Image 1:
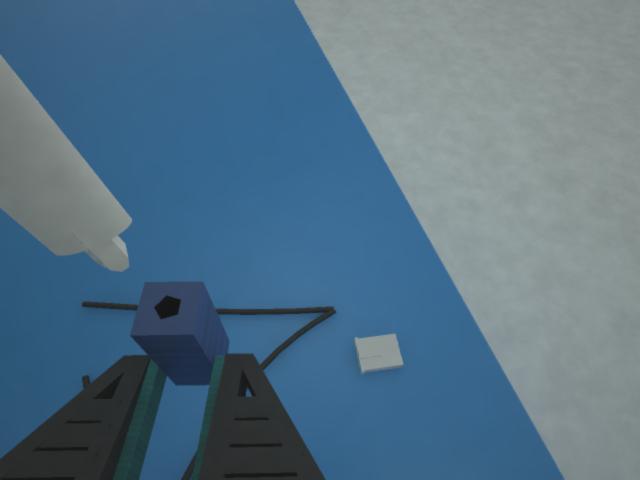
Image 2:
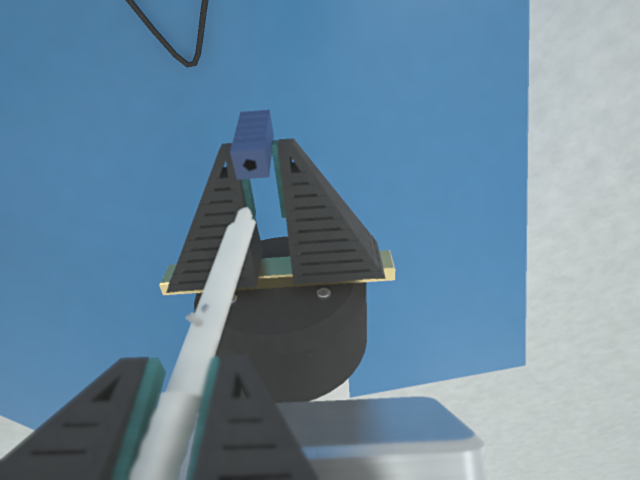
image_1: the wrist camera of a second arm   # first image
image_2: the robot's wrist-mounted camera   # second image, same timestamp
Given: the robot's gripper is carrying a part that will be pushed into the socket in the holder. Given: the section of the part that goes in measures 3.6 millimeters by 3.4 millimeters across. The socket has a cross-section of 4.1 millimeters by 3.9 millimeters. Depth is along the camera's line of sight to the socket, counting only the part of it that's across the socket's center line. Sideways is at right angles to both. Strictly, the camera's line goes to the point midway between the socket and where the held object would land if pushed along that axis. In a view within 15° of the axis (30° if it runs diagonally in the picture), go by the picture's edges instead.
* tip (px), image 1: (123, 265)
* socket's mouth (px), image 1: (168, 307)
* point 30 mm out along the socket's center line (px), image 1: (71, 158)
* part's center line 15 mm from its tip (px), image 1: (34, 174)
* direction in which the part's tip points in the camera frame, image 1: [0.12, 0.58, 0.81]
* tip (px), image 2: (246, 209)
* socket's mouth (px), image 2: (250, 165)
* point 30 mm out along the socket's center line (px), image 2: (236, 239)
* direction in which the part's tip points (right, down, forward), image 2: [0.09, -0.70, 0.71]
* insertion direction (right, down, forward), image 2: [-0.03, -0.69, 0.73]
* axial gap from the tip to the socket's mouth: 16.0 mm
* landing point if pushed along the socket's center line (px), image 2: (252, 173)
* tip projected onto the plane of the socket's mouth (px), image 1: (165, 324)
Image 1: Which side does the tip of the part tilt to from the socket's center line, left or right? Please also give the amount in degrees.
right, 6 degrees
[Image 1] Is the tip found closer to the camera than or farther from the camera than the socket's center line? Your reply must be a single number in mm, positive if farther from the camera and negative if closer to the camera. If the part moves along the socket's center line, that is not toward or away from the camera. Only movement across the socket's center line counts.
-2.4
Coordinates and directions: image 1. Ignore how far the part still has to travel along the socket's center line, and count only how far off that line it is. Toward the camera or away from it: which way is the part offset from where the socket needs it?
Toward
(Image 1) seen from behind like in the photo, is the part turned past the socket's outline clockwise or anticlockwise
anticlockwise
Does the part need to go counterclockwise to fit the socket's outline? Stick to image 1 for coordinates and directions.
No
